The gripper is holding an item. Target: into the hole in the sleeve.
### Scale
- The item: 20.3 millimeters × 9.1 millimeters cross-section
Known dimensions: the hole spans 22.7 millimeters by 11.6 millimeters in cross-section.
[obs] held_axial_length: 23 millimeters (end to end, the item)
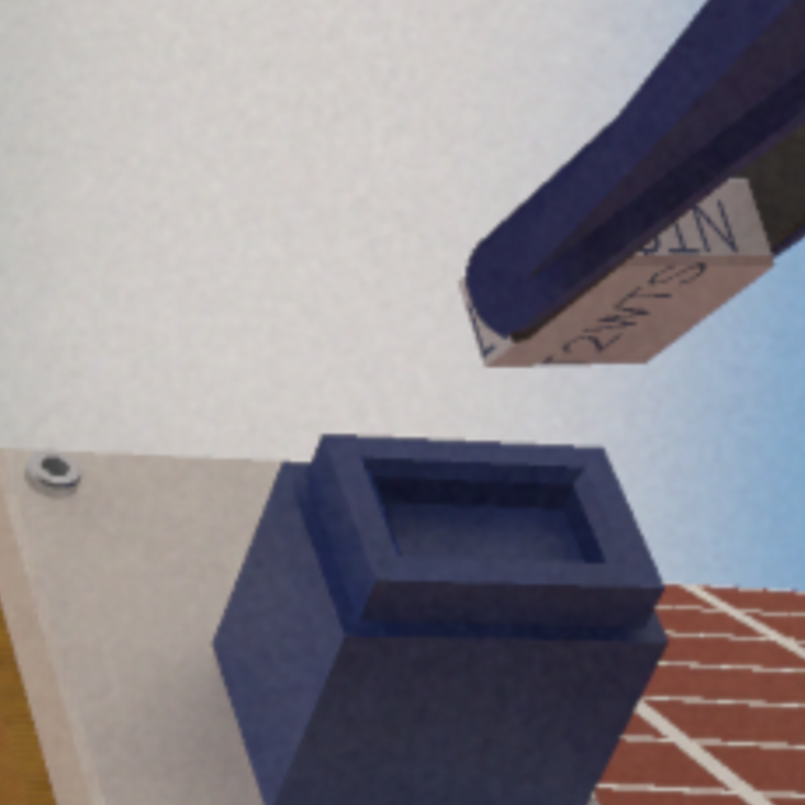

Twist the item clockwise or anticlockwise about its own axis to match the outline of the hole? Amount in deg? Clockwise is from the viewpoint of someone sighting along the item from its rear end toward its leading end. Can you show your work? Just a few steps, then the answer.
Across its leading end, its midline runs from [538, 290] to [560, 362]
Matched to the hole, that would run from [544, 291] to [554, 361]
So it's rolled about 11° anticlockwise
So: Clockwise, 11 degrees

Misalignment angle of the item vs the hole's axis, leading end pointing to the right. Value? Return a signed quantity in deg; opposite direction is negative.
-19

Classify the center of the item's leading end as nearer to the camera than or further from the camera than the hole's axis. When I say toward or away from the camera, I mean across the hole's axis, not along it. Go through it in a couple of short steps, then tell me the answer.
Leading end at [549, 326], hole at [494, 510]
Gap along the axis ≈ 22.7 mm
Pushed straight in, it lands at [476, 493]
Its miss has a component of 8.5 px further from the camera
Scale that way ≈ 6.13 px/mm
Offset = 8.5 / 6.13 = 1.4 mm
So: Further

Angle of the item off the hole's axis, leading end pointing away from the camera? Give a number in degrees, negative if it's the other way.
13

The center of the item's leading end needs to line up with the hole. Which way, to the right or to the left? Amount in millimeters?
Right, 2.4 mm

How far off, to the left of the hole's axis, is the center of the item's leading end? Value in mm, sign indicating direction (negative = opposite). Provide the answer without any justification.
2.4

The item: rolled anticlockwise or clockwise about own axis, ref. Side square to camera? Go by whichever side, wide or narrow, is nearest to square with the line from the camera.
Clockwise

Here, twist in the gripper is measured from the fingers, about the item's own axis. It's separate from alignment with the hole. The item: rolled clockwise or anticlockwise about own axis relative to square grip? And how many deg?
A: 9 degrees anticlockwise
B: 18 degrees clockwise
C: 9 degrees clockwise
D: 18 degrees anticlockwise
C
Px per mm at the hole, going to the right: 9.9
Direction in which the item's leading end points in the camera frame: [-0.59, 0.37, 0.72]
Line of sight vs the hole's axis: 51 degrees
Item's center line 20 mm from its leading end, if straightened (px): [618, 167]
